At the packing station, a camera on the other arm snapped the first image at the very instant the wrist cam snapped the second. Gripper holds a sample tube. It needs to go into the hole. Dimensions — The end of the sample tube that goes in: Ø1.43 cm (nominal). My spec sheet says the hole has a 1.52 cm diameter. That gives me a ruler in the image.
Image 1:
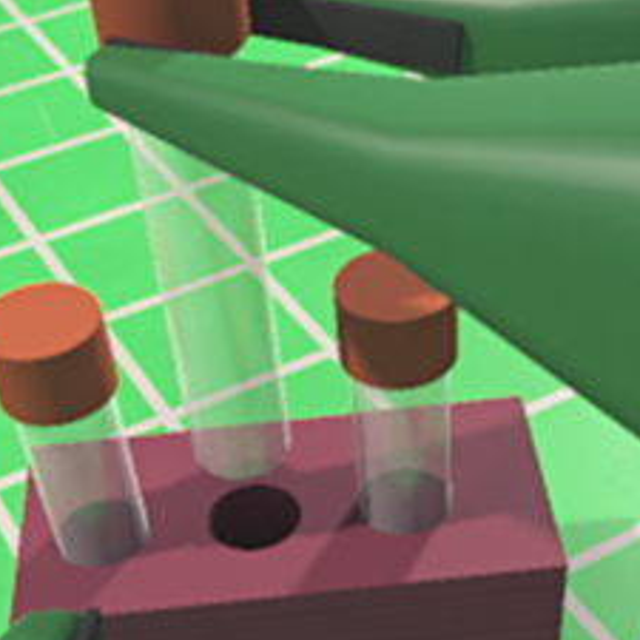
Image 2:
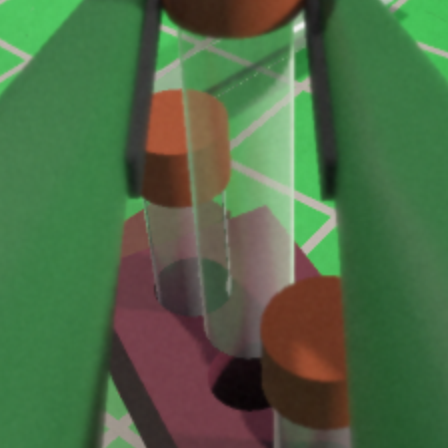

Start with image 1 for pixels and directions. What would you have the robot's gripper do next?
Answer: It's lined up and straight, so guide it straight in.
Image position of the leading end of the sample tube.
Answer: (243, 450)
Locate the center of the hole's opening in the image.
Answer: (254, 516)
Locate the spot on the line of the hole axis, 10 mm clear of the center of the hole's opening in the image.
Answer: (246, 470)
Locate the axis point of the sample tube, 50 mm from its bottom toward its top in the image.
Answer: (190, 137)
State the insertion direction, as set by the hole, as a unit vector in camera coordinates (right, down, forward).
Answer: [0.06, 0.65, 0.76]
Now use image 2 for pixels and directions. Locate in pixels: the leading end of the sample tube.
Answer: (248, 327)
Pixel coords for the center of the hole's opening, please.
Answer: (251, 375)
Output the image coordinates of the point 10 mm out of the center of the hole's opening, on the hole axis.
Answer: (249, 341)
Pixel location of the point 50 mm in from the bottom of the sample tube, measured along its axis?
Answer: (237, 79)
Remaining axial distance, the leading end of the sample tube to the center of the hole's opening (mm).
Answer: 14.0 mm
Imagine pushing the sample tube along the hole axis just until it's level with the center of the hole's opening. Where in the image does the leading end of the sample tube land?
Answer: (251, 375)
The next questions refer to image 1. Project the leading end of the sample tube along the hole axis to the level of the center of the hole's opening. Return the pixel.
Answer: (254, 516)
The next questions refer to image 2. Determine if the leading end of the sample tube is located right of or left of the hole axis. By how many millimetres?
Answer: Right, 0.1 mm
